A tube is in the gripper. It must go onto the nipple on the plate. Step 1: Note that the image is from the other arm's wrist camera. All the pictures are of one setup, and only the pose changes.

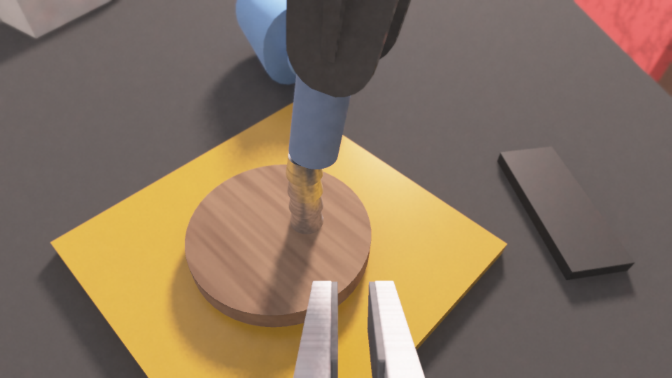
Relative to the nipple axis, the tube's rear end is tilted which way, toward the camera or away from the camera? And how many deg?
away, 1 deg
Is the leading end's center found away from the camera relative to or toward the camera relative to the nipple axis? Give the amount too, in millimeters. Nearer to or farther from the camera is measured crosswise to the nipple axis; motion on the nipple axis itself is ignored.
toward, 0.5 mm
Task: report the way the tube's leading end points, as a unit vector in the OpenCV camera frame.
[-0.15, 0.68, 0.72]
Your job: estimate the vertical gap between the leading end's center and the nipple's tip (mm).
1.3 mm

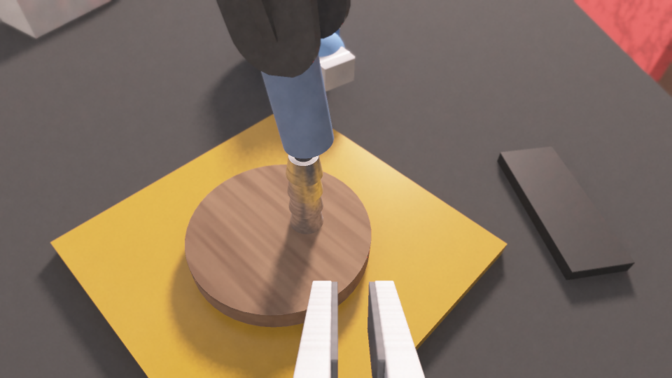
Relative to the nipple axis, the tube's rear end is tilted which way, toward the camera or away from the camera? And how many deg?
away, 3 deg
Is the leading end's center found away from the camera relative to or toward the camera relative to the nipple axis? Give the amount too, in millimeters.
toward, 1.2 mm
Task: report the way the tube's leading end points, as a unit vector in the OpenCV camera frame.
[0.14, 0.69, 0.71]
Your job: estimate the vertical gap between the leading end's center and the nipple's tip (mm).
5.8 mm

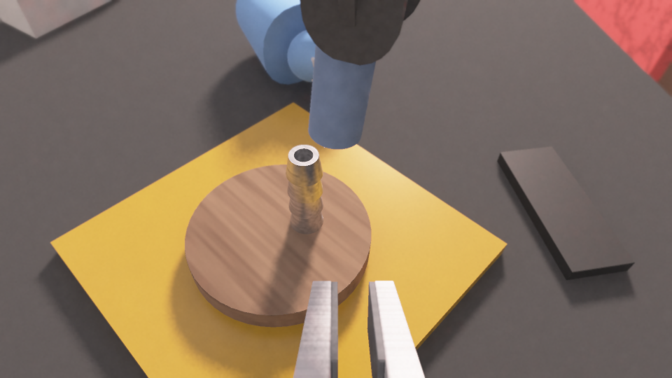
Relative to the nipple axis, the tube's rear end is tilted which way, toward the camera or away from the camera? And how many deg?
away, 2 deg
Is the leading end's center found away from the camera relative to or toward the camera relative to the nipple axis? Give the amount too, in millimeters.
toward, 3.1 mm
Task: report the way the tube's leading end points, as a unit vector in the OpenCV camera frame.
[-0.11, 0.69, 0.71]
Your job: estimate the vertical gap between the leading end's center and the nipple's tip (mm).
10.6 mm

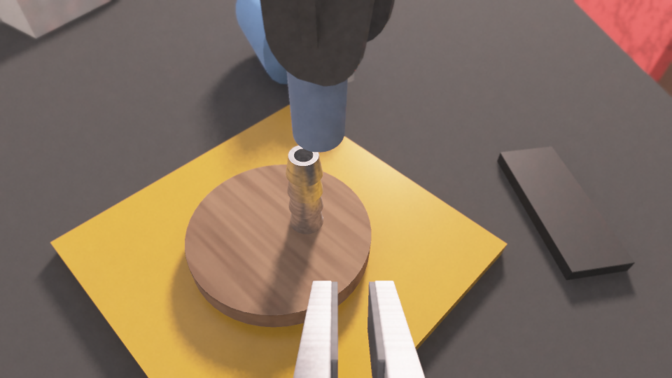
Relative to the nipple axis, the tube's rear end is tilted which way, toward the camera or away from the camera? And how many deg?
toward, 9 deg
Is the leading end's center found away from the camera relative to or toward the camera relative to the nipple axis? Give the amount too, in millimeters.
toward, 0.6 mm
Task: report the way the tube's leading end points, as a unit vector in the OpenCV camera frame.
[-0.02, 0.54, 0.84]
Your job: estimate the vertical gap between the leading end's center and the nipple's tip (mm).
8.5 mm

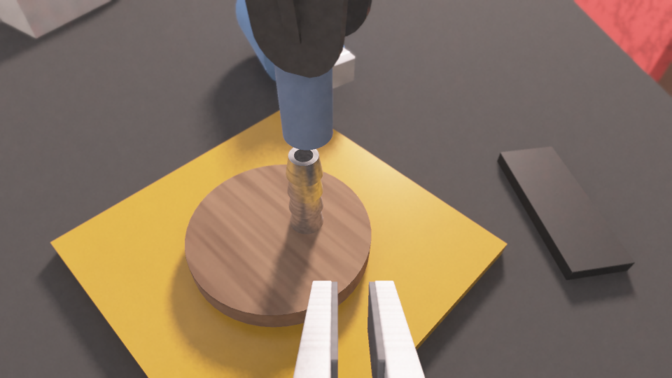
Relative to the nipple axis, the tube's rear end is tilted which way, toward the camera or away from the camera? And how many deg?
toward, 2 deg
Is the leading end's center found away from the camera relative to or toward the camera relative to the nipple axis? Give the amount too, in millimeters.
away, 2.8 mm
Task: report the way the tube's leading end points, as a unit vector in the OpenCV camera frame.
[0.00, 0.63, 0.77]
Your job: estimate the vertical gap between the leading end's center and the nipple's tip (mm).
5.5 mm
